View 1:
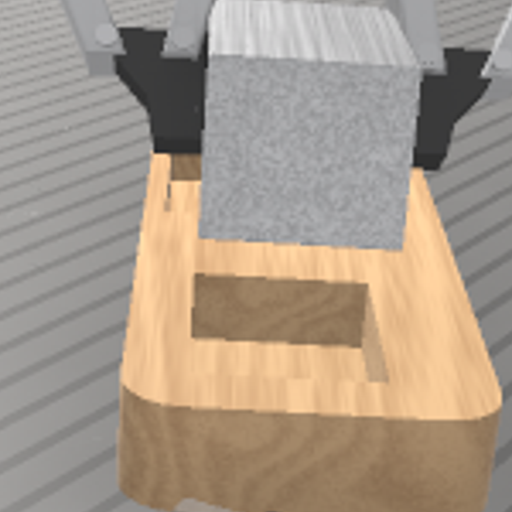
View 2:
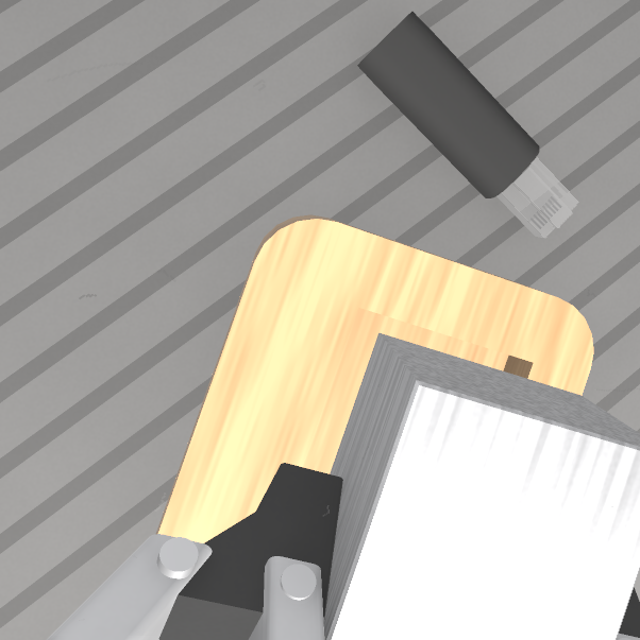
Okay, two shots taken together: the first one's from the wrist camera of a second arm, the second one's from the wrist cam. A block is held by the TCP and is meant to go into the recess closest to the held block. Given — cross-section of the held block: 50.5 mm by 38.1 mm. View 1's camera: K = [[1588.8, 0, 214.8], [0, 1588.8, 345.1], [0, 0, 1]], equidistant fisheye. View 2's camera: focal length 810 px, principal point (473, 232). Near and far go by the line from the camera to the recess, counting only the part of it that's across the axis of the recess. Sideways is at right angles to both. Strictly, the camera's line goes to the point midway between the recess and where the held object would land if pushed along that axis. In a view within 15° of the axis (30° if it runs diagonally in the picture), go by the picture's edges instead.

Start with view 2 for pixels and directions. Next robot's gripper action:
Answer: It's lined up and straight, so slide it straight in.
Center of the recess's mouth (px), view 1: (285, 324)
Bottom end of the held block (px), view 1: (295, 200)
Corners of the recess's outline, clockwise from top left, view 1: (193, 273), (368, 283), (389, 383), (188, 372)
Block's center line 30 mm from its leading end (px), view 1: (307, 55)
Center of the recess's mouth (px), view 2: (407, 455)
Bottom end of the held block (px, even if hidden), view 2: (434, 505)
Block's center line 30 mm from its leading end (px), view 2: (479, 588)
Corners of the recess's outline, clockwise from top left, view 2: (358, 307), (533, 362), (453, 596), (272, 554)
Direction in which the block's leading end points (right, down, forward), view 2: [-0.25, -0.05, 0.97]
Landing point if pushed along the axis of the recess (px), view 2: (407, 454)
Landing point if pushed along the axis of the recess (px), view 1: (285, 324)
